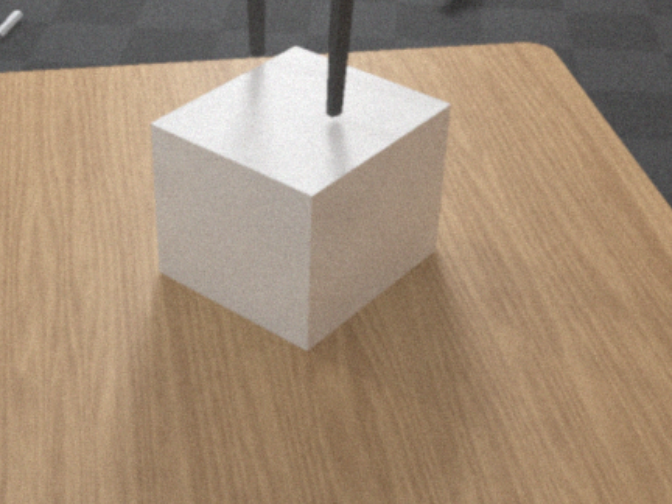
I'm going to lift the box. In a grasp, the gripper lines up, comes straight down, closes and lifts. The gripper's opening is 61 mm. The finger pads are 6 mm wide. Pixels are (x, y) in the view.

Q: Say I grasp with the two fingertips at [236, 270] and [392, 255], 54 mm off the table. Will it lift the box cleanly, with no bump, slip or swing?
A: No
